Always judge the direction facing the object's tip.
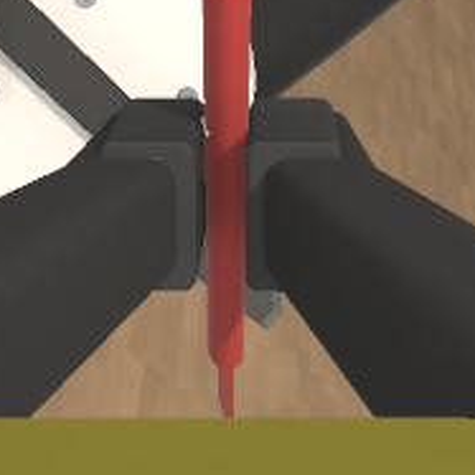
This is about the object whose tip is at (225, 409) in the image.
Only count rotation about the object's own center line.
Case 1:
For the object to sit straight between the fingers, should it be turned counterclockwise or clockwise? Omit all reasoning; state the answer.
Counterclockwise
